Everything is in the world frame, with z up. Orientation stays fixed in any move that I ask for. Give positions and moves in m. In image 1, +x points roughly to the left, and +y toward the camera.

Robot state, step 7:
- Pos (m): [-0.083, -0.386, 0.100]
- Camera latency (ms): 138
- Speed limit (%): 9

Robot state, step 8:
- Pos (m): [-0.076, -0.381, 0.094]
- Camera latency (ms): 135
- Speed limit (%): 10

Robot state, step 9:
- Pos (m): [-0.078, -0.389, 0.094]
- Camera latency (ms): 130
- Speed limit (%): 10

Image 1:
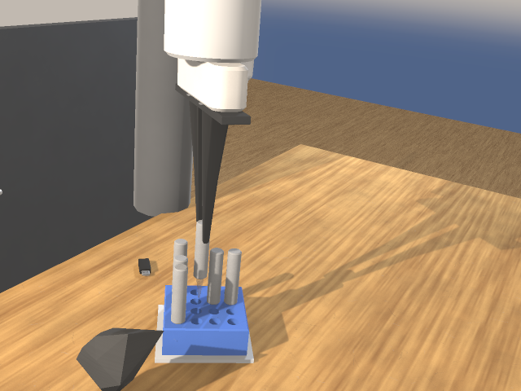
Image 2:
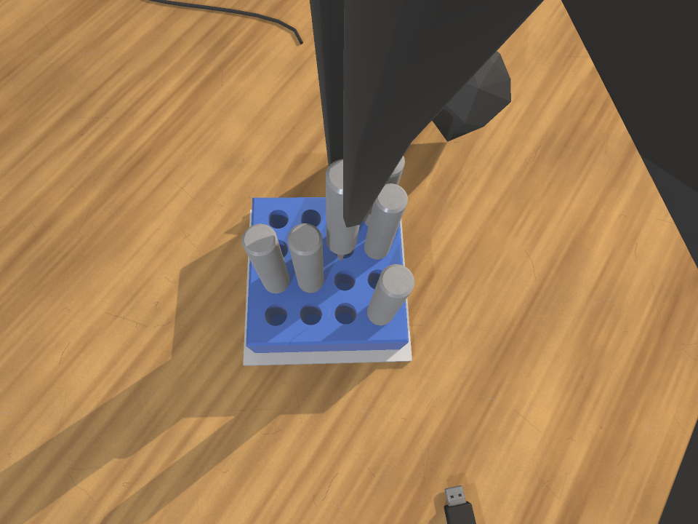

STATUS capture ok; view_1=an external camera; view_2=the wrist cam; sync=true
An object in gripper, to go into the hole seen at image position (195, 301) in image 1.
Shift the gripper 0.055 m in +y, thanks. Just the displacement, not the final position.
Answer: [0.000, 0.055, 0.000]

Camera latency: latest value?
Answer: 130 ms

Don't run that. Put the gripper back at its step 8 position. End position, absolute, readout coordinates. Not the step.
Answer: [-0.076, -0.381, 0.094]
